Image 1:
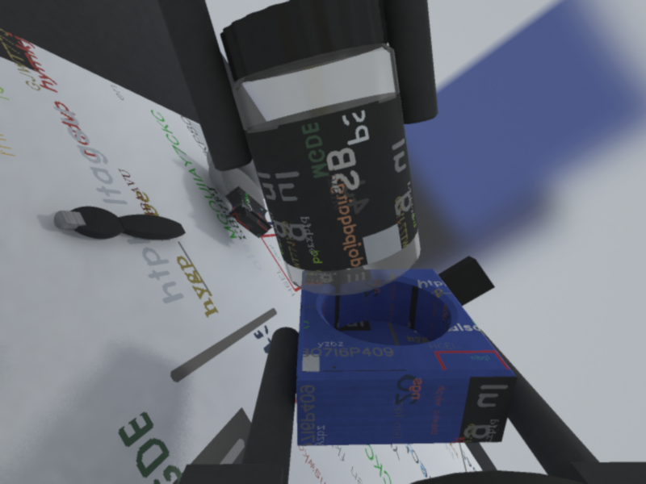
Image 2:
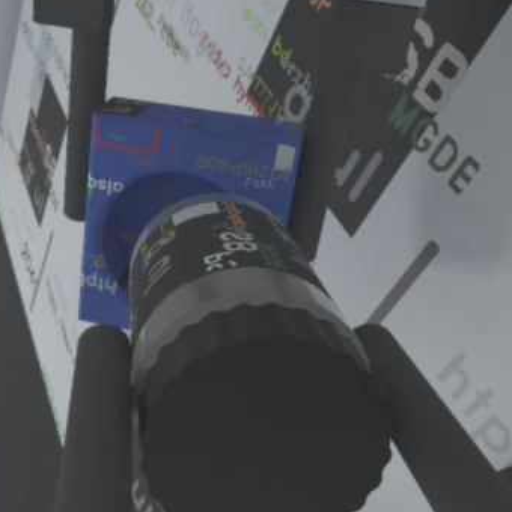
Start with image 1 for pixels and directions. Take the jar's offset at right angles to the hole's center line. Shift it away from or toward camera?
Away
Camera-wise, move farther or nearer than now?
Farther
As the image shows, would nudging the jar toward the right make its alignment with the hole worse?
No
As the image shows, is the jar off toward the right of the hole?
No
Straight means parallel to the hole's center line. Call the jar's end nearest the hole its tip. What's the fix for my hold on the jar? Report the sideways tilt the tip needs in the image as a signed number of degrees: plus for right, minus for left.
-13°
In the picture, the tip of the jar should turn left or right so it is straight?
left
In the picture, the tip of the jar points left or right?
right
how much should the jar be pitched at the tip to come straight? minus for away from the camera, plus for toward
+5°
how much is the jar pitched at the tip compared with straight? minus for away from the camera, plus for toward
-5°
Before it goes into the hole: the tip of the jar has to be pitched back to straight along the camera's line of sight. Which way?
Toward the lens
